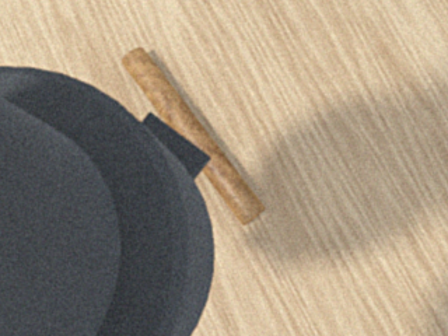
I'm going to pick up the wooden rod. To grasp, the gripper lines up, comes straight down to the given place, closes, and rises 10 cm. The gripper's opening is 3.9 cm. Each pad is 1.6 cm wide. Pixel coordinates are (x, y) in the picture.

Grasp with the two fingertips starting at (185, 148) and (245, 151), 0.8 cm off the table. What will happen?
A finger hits the wooden rod on the way in.
